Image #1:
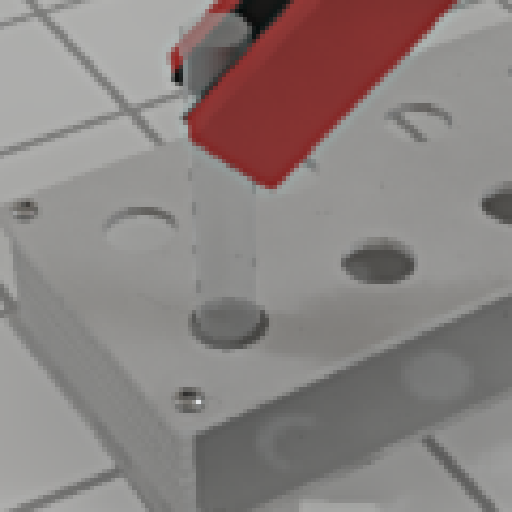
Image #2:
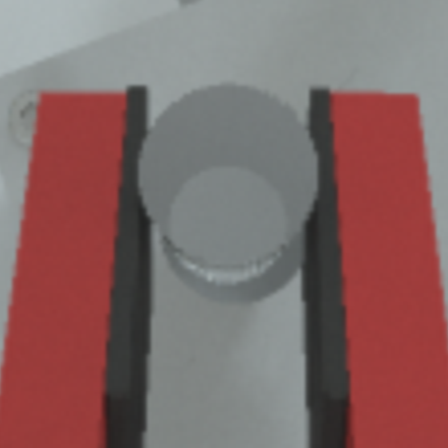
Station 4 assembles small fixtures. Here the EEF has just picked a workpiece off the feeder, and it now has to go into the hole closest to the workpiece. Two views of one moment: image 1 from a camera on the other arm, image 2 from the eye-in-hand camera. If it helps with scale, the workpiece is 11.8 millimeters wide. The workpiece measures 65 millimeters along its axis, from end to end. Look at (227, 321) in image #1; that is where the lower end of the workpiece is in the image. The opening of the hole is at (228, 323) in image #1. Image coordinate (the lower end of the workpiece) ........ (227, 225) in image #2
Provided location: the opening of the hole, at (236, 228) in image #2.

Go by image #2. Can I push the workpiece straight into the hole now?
Yes. It's lined up and straight, so push it straight in.
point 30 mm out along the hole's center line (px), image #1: (224, 198)
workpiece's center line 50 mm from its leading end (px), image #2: (228, 189)
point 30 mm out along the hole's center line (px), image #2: (237, 212)
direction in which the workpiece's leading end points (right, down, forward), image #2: [0.02, 0.09, 1.00]
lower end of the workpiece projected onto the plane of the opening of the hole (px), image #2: (227, 225)
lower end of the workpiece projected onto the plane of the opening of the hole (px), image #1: (228, 326)
